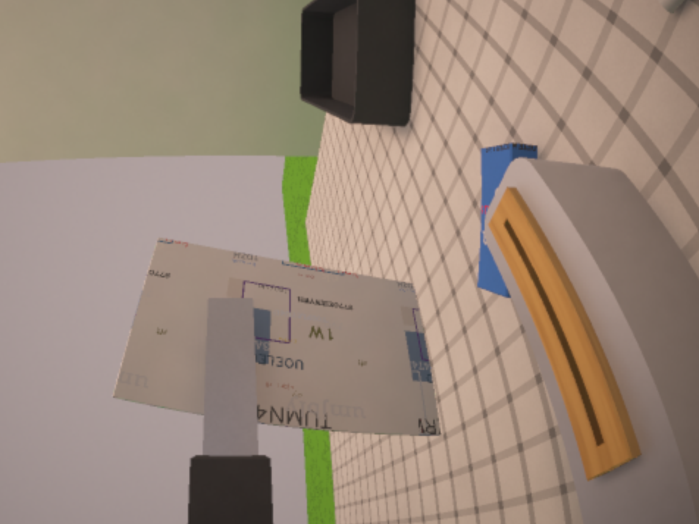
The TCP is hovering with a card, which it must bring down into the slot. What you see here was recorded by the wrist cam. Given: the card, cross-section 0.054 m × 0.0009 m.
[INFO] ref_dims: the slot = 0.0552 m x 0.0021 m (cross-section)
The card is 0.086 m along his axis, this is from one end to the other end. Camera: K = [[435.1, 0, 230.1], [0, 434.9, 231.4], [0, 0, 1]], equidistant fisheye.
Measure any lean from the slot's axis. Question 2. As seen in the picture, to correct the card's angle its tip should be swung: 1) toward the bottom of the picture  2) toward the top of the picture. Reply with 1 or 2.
2
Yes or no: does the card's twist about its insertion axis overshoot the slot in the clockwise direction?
No
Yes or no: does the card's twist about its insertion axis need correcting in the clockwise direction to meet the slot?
Yes
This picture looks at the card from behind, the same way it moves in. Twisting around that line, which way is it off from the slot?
Counterclockwise.
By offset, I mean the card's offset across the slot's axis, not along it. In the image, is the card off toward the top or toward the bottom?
Bottom
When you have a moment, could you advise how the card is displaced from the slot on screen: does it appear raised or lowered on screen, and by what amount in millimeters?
Lowered, 4.6 mm
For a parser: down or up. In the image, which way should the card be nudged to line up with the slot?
up
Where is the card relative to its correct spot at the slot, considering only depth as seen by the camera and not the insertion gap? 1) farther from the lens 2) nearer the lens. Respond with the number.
1
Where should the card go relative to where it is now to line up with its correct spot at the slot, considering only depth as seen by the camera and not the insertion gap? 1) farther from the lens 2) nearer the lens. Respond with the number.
2
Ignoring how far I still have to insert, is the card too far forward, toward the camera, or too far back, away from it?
It's too far back.
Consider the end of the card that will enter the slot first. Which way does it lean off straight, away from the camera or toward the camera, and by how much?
Away from the camera, 5.4°
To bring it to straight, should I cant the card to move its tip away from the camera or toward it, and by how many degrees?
Tip toward the camera, 5.4°
